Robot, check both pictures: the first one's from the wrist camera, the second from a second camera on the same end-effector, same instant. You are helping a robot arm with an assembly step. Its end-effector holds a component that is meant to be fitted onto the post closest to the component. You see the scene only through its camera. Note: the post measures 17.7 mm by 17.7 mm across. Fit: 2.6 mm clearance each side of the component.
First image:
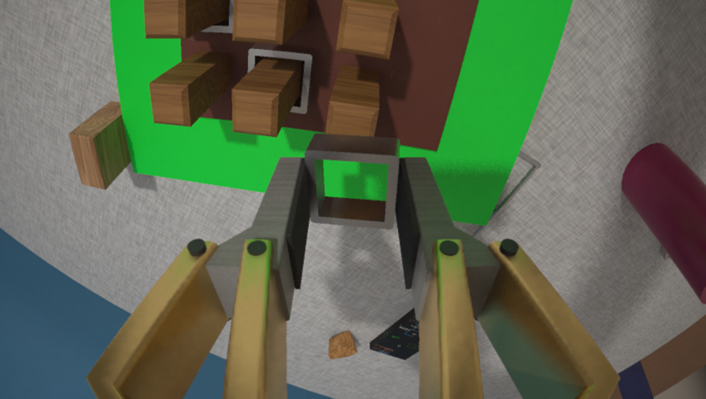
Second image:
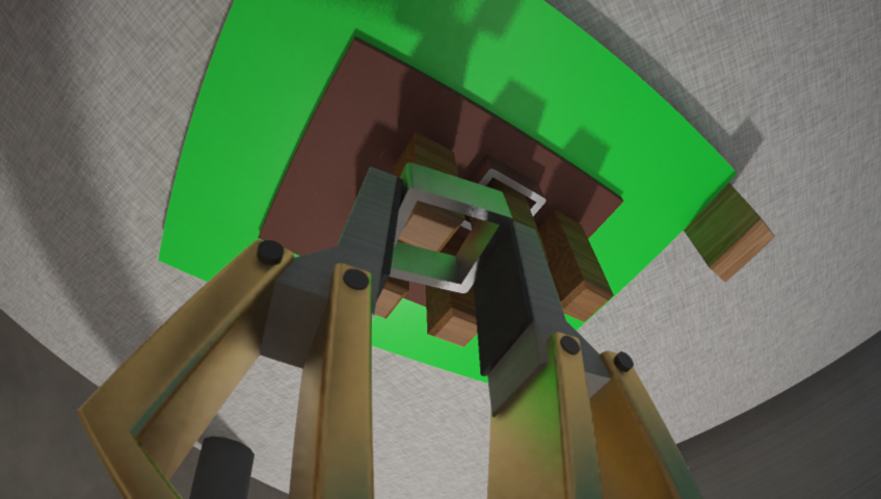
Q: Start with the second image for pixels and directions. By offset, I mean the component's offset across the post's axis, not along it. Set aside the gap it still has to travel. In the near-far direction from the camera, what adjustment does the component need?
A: Move it farther from the camera.
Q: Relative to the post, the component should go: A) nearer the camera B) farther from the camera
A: B
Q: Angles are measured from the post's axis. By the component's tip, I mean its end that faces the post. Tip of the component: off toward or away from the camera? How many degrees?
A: Toward, 2°
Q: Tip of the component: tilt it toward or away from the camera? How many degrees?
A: Away, 2°
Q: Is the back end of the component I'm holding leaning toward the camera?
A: No.
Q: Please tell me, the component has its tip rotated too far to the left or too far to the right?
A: Too far to the left.
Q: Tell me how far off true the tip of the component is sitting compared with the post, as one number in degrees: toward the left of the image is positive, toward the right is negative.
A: 4°
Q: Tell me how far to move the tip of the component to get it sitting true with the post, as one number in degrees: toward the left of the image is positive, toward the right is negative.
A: -4°
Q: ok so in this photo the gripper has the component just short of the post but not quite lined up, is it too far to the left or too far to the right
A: too far to the right
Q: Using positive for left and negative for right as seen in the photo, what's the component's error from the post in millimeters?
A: -3.0 mm
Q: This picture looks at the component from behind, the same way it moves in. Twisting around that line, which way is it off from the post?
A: Counterclockwise.
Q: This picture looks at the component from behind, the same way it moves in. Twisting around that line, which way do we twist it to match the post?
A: Clockwise.
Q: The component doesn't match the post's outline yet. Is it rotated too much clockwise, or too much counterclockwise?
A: It's rotated too much counterclockwise.
